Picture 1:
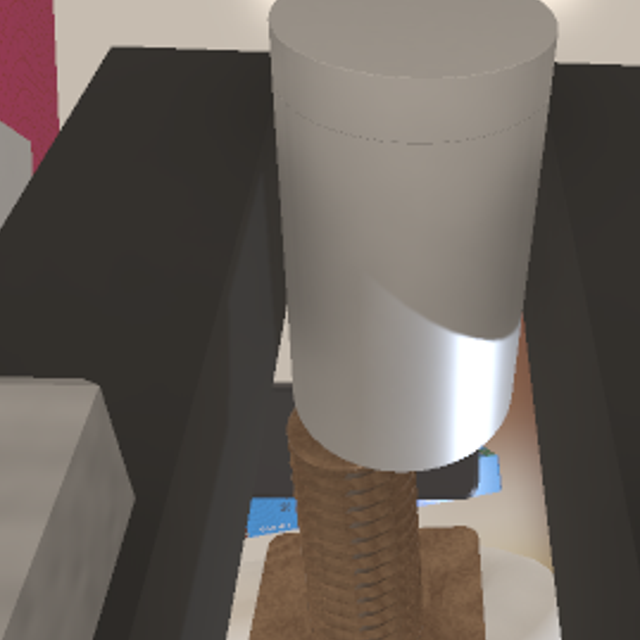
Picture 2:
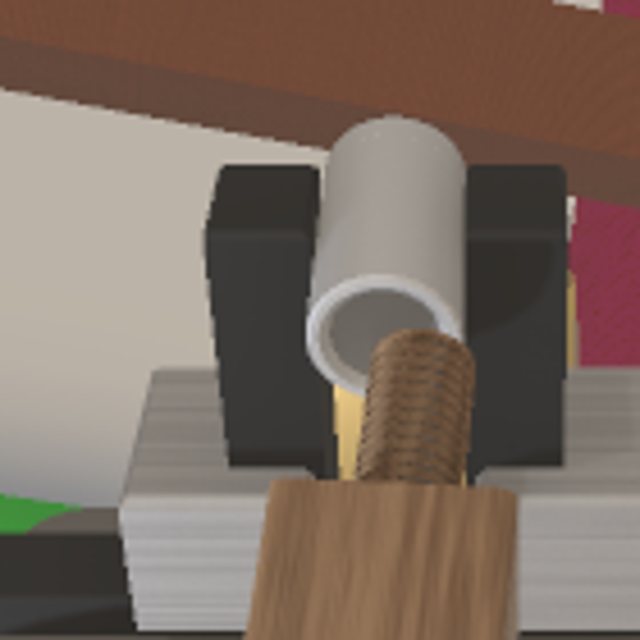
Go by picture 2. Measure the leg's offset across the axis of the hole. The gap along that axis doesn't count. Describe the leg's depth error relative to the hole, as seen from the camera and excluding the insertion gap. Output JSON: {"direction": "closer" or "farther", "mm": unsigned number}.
{"direction": "closer", "mm": 3}
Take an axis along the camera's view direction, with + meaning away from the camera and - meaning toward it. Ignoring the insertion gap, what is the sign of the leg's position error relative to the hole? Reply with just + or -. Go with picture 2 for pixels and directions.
-
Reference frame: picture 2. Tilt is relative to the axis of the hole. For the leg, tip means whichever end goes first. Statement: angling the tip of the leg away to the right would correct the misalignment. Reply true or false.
false
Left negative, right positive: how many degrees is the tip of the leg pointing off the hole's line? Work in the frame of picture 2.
3°
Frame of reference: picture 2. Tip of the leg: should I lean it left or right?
Left.
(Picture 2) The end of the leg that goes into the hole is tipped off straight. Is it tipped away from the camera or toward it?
toward
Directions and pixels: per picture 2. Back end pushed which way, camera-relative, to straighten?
Toward the camera.
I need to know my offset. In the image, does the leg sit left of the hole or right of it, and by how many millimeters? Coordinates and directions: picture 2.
Right of it, 4 mm
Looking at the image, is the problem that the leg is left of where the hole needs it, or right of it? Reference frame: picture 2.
It's right of it.
